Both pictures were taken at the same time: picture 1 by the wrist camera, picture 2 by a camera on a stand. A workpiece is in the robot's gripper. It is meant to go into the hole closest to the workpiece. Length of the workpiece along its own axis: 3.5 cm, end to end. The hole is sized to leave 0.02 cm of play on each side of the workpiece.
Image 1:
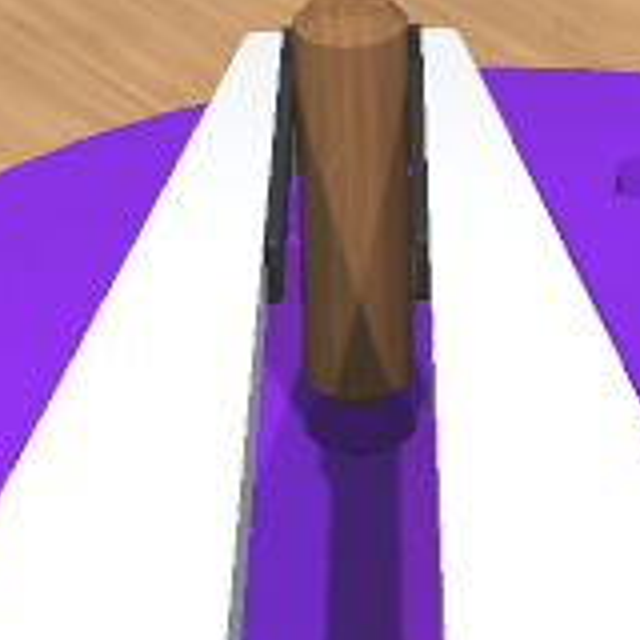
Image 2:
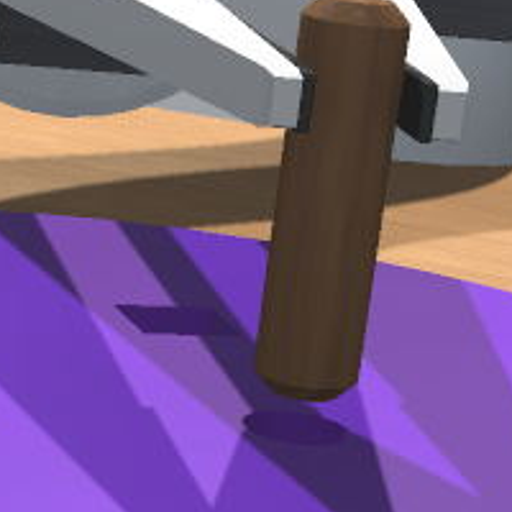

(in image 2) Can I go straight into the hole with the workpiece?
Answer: Yes. It's lined up and straight, so guide it straight in.
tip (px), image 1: [358, 383]
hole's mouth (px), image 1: [361, 419]
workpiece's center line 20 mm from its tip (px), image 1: [353, 170]
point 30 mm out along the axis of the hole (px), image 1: [353, 99]
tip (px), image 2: [303, 391]
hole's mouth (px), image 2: [296, 427]
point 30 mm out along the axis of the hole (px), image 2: [342, 97]
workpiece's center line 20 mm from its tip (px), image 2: [334, 172]
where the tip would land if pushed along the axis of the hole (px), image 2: [297, 427]
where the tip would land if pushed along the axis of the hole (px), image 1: [359, 418]
